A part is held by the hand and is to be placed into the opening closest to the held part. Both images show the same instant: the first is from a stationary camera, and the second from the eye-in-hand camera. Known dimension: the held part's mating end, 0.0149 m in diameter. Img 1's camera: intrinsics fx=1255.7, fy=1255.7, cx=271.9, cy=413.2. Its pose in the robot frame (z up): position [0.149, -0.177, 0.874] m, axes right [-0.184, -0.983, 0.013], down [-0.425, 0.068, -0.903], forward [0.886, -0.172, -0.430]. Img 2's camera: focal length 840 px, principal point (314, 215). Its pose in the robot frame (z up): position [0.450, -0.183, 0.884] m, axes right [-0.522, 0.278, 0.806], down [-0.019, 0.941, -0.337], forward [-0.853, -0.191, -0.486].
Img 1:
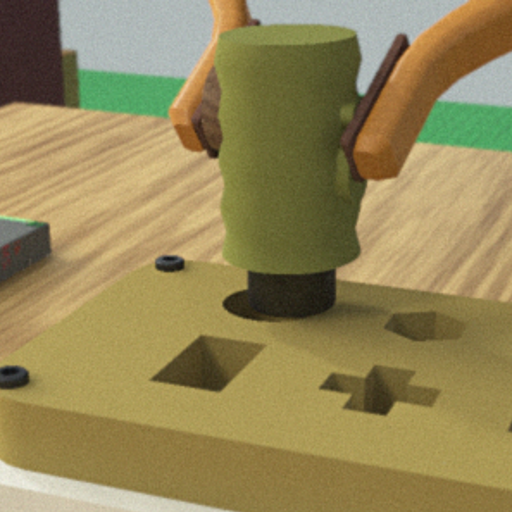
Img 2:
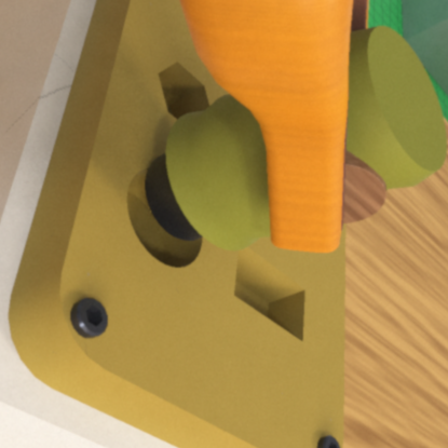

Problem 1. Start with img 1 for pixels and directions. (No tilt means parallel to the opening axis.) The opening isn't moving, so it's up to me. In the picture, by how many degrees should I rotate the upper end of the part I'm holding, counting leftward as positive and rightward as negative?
-2°
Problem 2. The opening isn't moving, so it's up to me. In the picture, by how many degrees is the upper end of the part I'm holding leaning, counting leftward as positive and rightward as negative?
2°
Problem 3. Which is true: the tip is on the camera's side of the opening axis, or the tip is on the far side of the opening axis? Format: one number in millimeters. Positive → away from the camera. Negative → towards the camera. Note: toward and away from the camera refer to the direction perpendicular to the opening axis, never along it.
-1.8
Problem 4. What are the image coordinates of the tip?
(292, 302)
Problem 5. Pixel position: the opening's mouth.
(272, 304)
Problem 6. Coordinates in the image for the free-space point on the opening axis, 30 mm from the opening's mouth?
(274, 128)
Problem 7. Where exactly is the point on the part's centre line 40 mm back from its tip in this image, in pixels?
(287, 61)
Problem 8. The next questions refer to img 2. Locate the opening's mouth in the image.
(166, 217)
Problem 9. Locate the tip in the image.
(176, 198)
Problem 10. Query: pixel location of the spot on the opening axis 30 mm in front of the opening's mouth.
(316, 147)
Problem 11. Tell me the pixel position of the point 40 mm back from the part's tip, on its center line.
(384, 109)
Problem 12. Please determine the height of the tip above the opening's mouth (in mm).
0.9 mm
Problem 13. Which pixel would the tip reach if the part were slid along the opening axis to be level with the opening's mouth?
(172, 200)
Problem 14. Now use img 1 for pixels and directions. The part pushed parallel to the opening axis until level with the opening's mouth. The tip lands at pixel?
(292, 308)
